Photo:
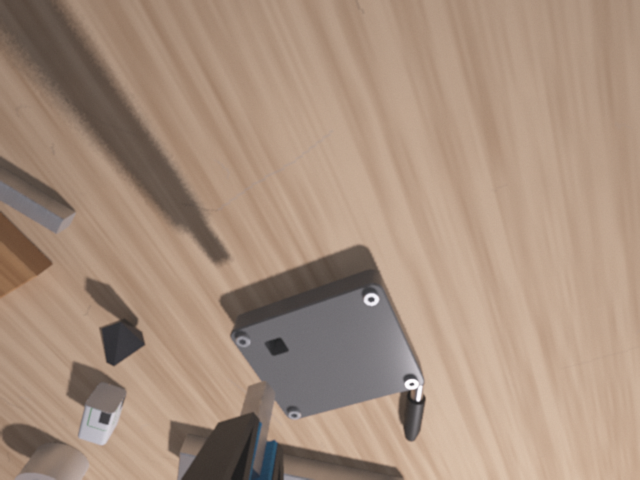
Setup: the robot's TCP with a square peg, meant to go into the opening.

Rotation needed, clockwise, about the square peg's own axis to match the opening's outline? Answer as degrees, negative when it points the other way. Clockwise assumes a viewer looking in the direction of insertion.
1
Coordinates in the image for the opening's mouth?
[276, 346]
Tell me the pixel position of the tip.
[261, 390]
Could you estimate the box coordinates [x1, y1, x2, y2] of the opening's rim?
[263, 337, 289, 356]
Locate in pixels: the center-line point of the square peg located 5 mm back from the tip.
[259, 402]
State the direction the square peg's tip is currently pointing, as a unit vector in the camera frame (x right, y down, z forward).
[0.05, -0.46, 0.89]
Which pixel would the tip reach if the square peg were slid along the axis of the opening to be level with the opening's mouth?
[272, 345]
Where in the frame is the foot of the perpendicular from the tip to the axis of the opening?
[266, 392]
